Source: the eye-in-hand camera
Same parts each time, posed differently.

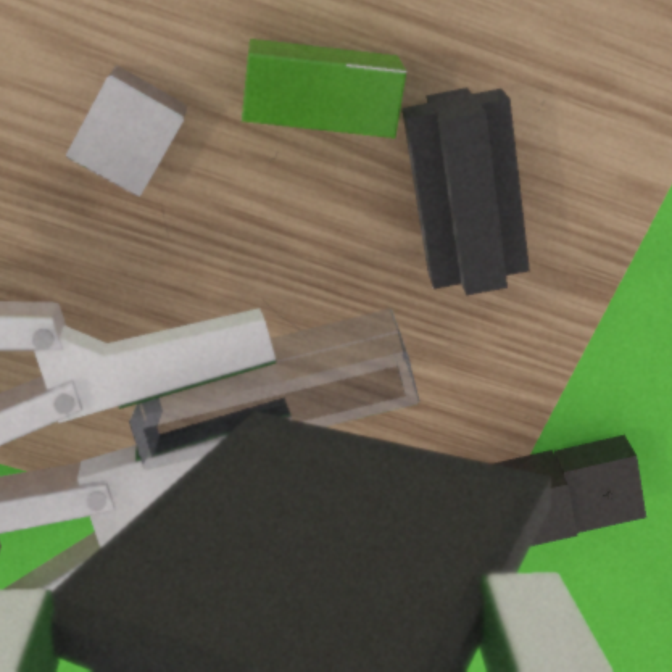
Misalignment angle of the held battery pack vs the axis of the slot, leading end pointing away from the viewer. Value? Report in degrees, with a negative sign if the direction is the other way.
-7
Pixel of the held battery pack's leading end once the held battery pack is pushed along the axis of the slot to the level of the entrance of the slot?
(376,380)
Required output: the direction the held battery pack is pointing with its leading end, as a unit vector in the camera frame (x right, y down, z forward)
[0.48, -0.34, 0.81]

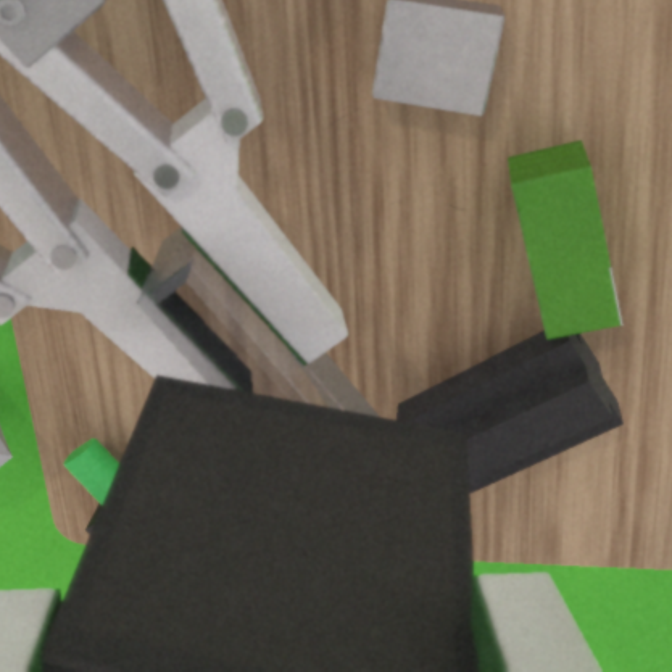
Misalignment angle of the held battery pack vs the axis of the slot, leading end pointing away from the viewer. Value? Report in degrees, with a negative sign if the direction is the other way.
-10
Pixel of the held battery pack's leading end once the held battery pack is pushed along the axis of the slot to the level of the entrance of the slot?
(308,404)
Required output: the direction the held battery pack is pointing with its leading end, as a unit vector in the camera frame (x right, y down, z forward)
[0.12, -0.48, 0.87]

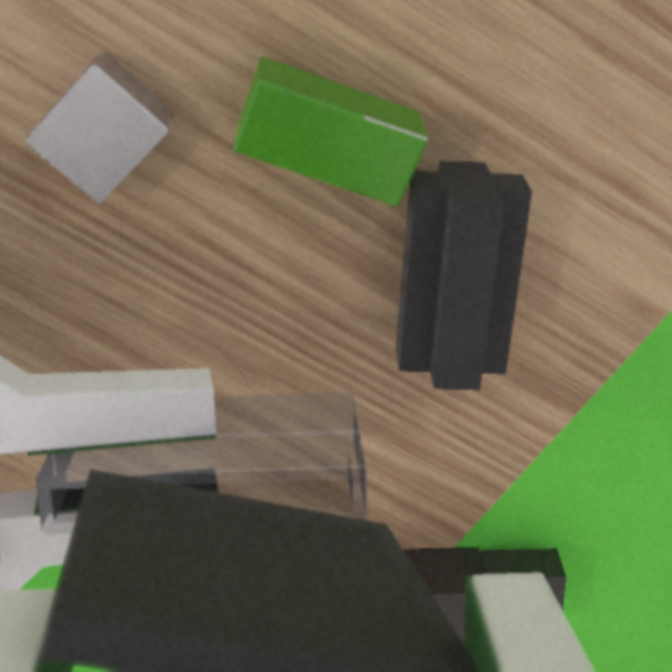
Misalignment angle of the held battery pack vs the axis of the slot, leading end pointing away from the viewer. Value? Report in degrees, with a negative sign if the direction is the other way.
12
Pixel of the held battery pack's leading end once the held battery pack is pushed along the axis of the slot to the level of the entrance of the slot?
(238,499)
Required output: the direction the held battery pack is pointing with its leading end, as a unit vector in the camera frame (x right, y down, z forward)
[-0.11, -0.09, 0.99]
